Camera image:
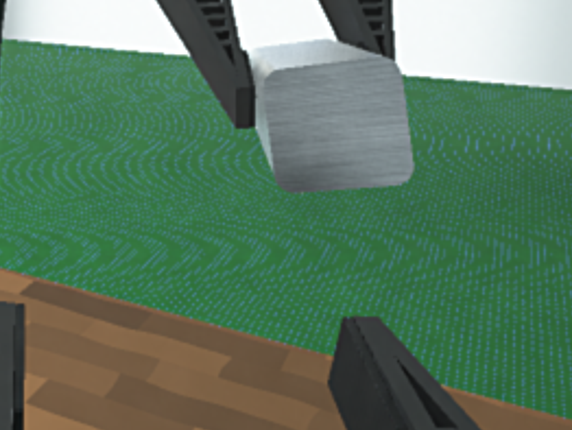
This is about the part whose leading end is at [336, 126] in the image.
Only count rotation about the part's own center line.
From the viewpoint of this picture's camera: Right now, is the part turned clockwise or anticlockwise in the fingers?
anticlockwise
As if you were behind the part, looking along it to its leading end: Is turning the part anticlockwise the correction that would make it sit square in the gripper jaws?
yes
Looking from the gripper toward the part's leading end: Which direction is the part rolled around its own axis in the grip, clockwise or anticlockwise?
clockwise
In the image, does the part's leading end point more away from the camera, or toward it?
toward
